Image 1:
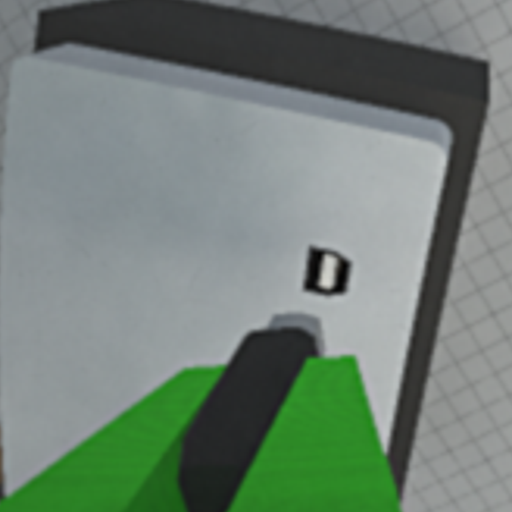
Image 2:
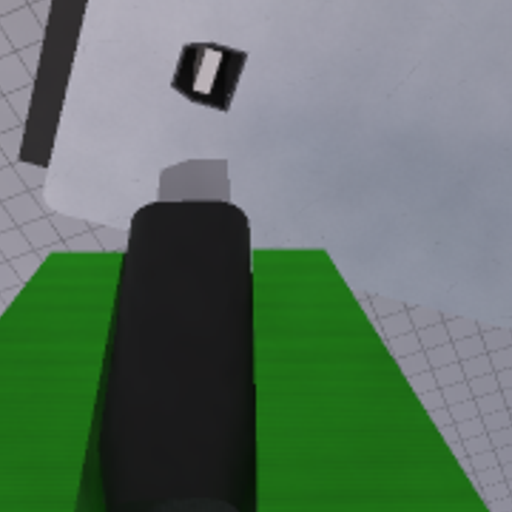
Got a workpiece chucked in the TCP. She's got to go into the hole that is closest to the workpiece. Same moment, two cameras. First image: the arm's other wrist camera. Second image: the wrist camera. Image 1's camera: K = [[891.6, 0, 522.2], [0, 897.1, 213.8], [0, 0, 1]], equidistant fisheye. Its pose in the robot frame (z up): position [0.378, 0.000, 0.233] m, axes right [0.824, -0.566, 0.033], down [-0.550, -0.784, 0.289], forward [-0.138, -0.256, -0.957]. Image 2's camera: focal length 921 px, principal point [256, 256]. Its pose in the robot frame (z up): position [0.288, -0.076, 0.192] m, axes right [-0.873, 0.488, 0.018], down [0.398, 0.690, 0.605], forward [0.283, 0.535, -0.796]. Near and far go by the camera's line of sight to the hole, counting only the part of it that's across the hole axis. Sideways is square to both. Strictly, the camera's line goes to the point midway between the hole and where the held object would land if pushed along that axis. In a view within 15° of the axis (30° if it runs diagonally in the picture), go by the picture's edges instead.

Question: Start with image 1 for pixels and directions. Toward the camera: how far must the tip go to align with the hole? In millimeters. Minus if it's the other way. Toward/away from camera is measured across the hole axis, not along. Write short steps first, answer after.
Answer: Image 1: tip at [301, 335], hole at [327, 273]
Image 2: tip at [195, 189], hole at [207, 74]
Let g be the gap along the axis, d the offset away from image 1's camera, and s the offset to the right in image 1
s ≈ 0.5 mm
In image 1 it looks 10.6 mm out along the axis: 0.39 g + 0.92 d = 10.6
In image 2 it looks 12.6 mm out along the axis: 0.44 g - 0.79 d - 0.43 s = 12.6
Solving: g = 28.3 mm, d = -0.5 mm
Answer: -0.5
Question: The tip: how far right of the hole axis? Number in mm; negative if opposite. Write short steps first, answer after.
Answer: Tip at [301, 335], hole at [327, 273]
Gap along the axis ≈ 28.2 mm
Pushed straight in, it lands at [330, 272]
Its miss has a component of 2.6 px right
Scale that way ≈ 5.34 px/mm
Offset = 2.6 / 5.34 = 0.5 mm
Answer: 0.5
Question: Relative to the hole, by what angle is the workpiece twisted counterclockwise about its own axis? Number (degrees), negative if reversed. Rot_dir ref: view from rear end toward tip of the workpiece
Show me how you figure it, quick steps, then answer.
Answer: Across its tip, its midline runs from [279, 336] to [323, 333]
Matched to the hole, that would run from [278, 329] to [323, 340]
So it's rolled about 19° counterclockwise
Answer: 19
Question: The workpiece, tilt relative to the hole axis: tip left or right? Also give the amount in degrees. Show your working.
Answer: Tip at [301, 335]
30 mm back along its center line: [255, 432]
If it were straight, that would be at [256, 432]
The difference has a component of 0.9 px left
At about 7.83 px/mm, that's 0.9 / 7.83 = 0.1 mm
Its rear end leans asin(0.1 / 30) = 0° that way
Answer: 0°
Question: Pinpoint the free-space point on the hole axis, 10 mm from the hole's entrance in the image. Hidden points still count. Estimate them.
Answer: [317, 293]
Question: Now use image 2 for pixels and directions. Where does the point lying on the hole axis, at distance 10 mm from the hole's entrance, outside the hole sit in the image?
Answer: [205, 109]
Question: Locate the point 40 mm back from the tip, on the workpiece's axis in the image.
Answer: [180, 477]
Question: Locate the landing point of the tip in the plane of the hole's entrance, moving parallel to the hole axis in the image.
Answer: [202, 75]
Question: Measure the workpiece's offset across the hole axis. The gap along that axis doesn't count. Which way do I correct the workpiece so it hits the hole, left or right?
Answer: right
